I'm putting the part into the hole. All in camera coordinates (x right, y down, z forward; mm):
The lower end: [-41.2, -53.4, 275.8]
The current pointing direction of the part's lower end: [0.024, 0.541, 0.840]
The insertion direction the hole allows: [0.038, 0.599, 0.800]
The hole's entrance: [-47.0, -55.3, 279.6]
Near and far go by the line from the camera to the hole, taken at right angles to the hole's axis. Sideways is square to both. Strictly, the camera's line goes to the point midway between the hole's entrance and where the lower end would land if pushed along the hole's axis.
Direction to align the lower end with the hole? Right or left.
left
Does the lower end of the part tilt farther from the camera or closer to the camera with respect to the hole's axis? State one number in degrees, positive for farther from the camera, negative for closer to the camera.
4
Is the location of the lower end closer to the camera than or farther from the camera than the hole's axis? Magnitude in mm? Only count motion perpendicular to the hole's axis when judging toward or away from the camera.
closer, 5.2 mm
